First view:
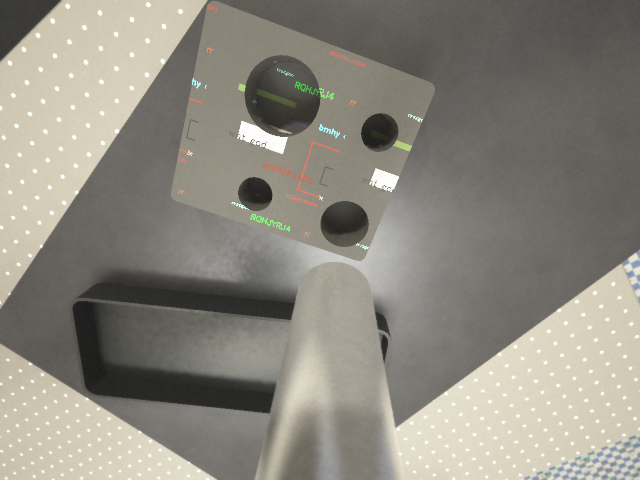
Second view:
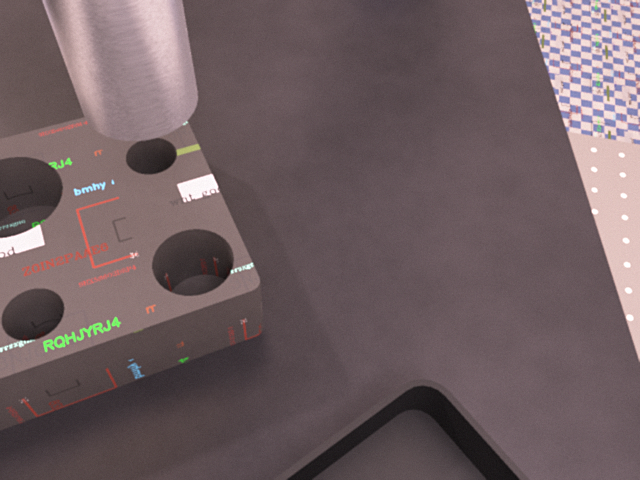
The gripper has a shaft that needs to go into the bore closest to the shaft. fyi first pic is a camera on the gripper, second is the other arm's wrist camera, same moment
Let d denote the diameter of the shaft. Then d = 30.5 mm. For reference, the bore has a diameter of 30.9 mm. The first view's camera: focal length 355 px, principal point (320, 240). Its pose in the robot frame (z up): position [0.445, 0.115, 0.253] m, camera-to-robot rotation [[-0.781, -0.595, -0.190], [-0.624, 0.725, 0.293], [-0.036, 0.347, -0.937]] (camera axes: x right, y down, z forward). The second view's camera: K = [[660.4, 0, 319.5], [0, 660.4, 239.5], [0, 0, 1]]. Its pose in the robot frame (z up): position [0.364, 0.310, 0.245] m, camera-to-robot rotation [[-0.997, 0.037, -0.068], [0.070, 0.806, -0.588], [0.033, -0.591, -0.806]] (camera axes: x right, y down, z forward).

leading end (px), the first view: (334, 295)
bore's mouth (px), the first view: (344, 224)
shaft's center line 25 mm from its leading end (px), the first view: (333, 330)
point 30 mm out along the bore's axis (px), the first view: (346, 240)
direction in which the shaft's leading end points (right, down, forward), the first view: [0.05, -0.35, 0.94]
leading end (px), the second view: (140, 100)
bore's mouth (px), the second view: (193, 261)
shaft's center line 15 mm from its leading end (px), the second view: (129, 55)
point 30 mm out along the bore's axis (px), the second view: (182, 212)
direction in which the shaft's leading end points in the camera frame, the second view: [-0.02, 0.58, 0.81]
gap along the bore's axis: 87 mm
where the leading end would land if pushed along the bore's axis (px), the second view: (183, 275)
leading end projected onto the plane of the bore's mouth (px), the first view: (334, 229)
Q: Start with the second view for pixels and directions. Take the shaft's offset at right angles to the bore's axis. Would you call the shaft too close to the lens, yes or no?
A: Yes
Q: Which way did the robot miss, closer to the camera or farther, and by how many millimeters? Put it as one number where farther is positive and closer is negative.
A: -6 mm
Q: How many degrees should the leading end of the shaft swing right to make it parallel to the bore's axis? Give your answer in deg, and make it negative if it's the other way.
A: -1
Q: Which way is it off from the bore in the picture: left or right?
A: Left
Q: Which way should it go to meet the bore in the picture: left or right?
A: Right
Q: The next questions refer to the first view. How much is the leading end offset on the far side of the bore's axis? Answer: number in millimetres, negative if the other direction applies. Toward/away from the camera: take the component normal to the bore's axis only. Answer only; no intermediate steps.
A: +3
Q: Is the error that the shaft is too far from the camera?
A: Yes
